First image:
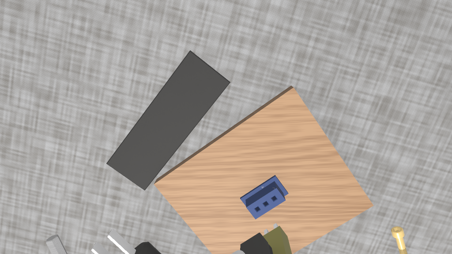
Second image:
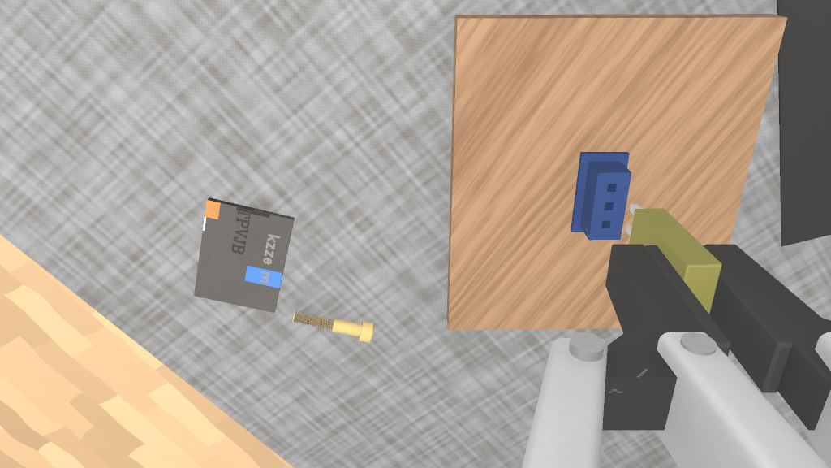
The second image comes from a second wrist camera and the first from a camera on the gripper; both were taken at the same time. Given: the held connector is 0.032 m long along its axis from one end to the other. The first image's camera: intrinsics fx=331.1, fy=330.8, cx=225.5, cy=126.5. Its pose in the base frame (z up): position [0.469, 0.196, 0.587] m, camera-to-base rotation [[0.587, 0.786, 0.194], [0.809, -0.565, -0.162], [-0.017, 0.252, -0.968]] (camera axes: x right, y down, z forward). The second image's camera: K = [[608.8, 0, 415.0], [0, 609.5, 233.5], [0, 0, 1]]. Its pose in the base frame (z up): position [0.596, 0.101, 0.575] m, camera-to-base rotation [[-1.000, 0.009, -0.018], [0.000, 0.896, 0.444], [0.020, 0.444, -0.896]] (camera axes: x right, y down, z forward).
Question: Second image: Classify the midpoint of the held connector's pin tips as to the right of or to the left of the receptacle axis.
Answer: left
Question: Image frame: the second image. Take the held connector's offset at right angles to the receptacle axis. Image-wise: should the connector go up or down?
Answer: Down
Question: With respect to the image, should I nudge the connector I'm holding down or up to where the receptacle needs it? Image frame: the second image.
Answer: down
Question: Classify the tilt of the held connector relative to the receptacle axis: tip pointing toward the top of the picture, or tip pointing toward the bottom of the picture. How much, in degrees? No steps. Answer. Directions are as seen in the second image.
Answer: down, 1°
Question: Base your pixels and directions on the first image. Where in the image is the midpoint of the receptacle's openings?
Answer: (265, 203)
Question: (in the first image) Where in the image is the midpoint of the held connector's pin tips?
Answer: (266, 230)
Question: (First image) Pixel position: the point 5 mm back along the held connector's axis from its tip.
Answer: (267, 237)
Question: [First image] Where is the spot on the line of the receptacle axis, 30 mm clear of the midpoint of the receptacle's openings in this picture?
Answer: (273, 238)
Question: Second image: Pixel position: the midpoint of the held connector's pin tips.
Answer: (629, 228)
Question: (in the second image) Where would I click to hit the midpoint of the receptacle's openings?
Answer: (609, 207)
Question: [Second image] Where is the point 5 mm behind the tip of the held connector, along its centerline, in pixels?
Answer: (638, 238)
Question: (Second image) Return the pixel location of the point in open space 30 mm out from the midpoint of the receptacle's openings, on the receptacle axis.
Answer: (653, 265)
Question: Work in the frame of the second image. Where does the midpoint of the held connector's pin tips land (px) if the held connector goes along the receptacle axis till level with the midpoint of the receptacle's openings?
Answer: (604, 195)
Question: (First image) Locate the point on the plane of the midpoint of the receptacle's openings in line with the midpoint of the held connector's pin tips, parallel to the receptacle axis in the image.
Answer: (262, 209)
